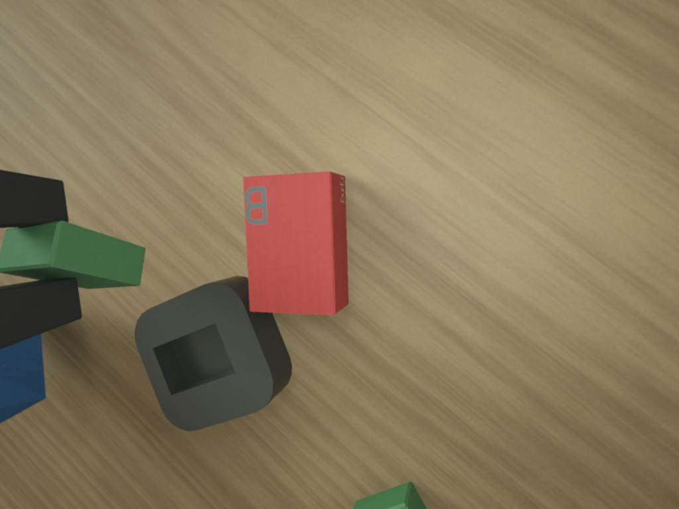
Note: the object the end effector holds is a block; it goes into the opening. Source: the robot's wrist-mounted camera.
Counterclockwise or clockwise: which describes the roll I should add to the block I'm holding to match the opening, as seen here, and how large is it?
Counterclockwise, 17.7°.
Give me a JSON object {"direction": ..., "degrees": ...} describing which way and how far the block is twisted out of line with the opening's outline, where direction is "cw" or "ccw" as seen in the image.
{"direction": "cw", "degrees": 17.7}
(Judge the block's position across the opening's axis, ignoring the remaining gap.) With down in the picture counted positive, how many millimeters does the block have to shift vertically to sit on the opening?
28.4 mm
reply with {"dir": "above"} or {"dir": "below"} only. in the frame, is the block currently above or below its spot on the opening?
{"dir": "above"}
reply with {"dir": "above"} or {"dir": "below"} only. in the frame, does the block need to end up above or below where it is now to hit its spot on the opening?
{"dir": "below"}
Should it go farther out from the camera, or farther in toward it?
Farther in toward the camera, 4.2 mm.
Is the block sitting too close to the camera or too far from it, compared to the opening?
Too far
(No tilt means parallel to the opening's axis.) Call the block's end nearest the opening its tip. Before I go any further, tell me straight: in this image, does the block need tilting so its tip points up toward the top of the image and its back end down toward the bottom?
Yes
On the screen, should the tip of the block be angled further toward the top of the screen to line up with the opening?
Yes
